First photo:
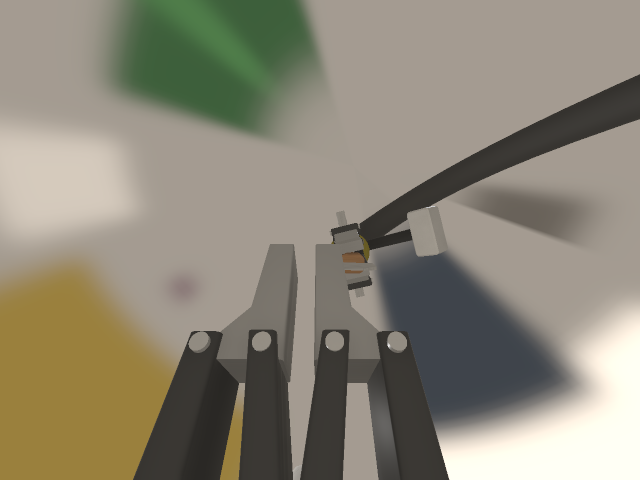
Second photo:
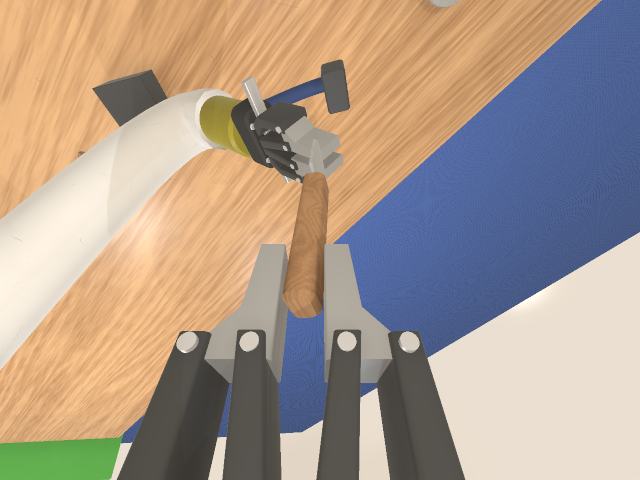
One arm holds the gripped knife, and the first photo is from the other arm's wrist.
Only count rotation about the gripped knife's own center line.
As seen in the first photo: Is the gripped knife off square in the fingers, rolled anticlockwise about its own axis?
No

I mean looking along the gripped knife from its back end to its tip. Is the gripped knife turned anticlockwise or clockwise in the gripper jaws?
Anticlockwise

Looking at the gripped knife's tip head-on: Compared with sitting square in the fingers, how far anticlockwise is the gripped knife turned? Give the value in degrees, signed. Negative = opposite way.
-14

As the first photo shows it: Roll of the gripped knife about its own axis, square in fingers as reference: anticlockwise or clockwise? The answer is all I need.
Clockwise
